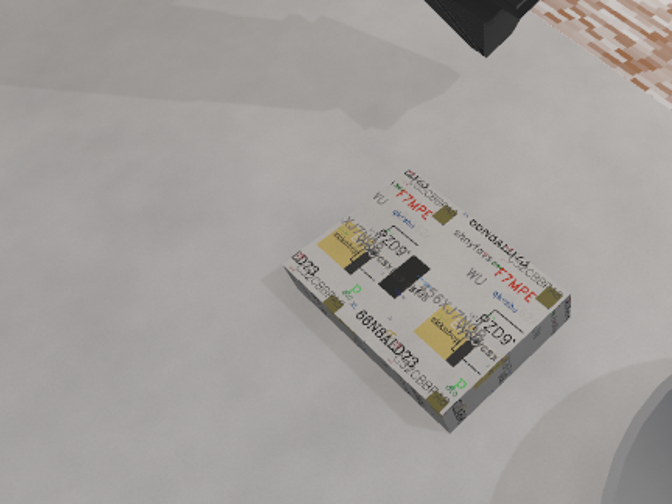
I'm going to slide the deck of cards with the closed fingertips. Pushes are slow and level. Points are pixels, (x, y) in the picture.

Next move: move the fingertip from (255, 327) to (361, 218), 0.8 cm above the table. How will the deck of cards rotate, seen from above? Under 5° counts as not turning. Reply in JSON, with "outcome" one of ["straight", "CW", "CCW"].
{"outcome": "CW"}
